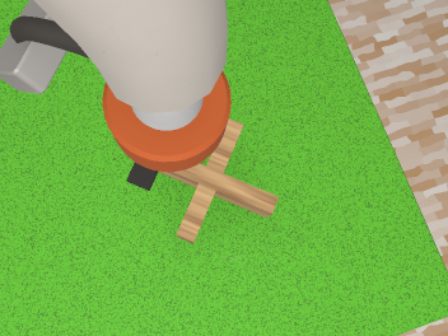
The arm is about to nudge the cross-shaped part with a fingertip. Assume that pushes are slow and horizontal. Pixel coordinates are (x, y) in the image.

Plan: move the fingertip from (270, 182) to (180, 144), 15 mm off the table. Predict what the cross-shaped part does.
It slides, and turns counterclockwise by about 40° (seen from above).
